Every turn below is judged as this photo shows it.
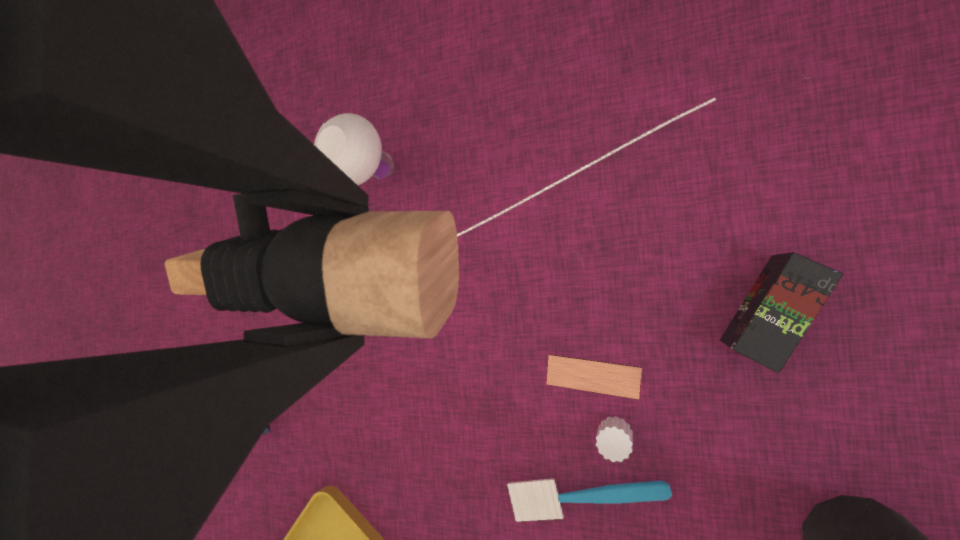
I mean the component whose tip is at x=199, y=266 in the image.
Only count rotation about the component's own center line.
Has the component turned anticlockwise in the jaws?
Yes
